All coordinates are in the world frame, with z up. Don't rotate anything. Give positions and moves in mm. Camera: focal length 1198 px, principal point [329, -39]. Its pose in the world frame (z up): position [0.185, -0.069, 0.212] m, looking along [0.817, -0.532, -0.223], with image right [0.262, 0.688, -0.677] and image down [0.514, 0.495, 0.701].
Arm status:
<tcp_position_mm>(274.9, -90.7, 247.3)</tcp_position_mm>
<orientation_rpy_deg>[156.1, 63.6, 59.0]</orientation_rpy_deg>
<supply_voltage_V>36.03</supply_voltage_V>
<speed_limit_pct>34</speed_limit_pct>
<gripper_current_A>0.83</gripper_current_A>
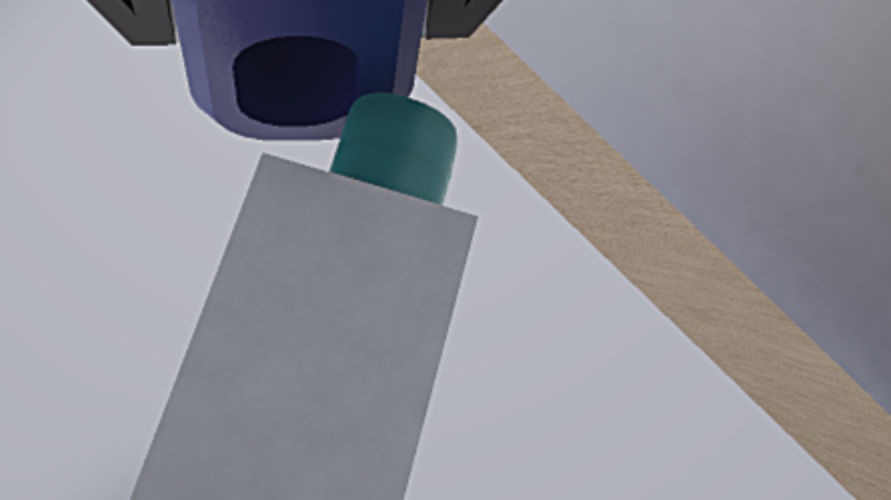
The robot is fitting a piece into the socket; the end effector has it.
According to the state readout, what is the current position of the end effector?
(274.9, -90.7, 247.3)

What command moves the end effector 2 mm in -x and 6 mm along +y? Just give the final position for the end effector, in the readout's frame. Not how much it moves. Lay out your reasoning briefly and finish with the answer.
Now at (274.9, -90.7, 247.3)
Move by (-2.0, 6.0, 0.0)
x: 274.9 - 2.0 = 272.9
y: -90.7 + 6.0 = -84.7
z: 247.3 + 0.0 = 247.3
Answer: (272.9, -84.7, 247.3)

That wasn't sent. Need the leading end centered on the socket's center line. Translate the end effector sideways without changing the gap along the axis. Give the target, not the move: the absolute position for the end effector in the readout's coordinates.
(266.3, -95.6, 252.5)
